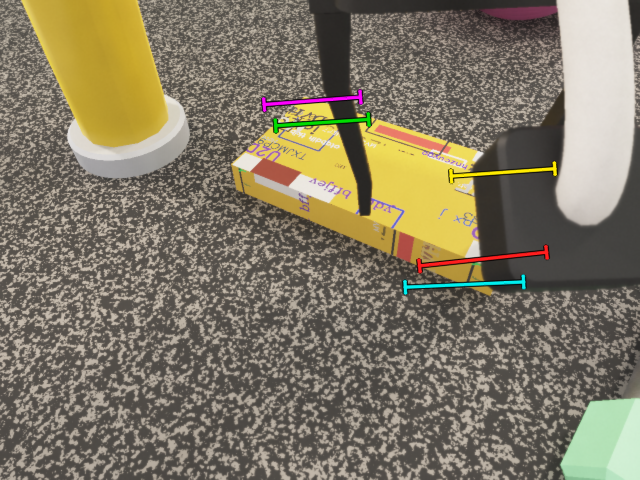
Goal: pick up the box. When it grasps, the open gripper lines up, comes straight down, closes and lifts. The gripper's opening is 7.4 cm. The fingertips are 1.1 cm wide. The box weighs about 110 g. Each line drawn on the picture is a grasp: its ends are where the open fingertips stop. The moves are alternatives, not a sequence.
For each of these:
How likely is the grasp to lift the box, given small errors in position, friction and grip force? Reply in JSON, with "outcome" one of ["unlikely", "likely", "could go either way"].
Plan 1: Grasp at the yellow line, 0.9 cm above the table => {"outcome": "unlikely"}
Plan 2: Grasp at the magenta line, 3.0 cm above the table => {"outcome": "unlikely"}
